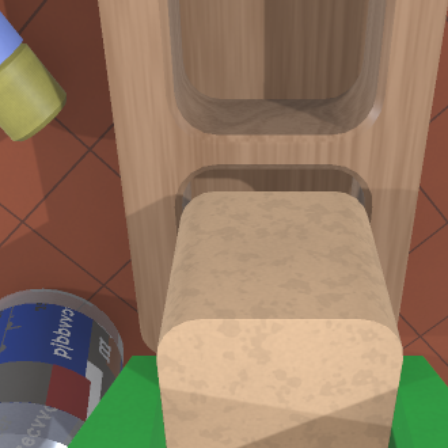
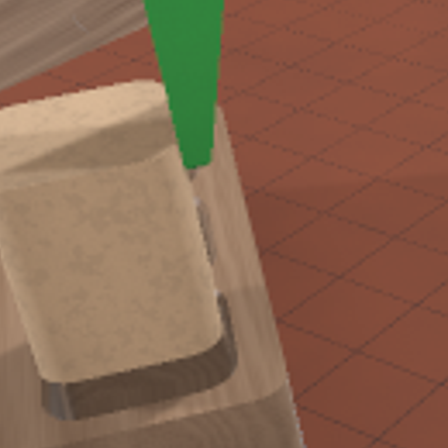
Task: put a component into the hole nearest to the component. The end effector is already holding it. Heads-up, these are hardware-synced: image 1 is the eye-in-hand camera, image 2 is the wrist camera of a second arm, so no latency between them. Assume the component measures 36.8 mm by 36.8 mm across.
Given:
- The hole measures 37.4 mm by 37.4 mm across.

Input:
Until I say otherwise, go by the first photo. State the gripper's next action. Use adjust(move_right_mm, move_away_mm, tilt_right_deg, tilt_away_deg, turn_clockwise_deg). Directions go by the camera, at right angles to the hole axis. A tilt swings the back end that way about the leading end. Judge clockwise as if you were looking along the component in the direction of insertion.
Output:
adjust(0.0, -0.2, 0, 0, 0)
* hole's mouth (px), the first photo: [272, 256]
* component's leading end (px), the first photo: [273, 276]
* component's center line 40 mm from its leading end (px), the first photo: [277, 402]
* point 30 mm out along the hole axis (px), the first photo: [275, 338]
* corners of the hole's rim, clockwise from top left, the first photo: [178, 171], [369, 171], [352, 329], [190, 329]
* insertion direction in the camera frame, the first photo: [0.00, -0.66, 0.76]
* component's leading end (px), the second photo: [128, 319]
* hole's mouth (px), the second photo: [137, 350]
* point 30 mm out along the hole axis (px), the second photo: [102, 227]
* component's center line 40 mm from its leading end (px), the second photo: [79, 147]
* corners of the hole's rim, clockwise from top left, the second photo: [47, 322], [217, 285], [235, 380], [48, 423]
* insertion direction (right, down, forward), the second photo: [0.11, 0.82, 0.56]
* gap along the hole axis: 7.9 mm
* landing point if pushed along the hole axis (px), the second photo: [137, 350]
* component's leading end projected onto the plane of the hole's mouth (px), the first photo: [272, 257]
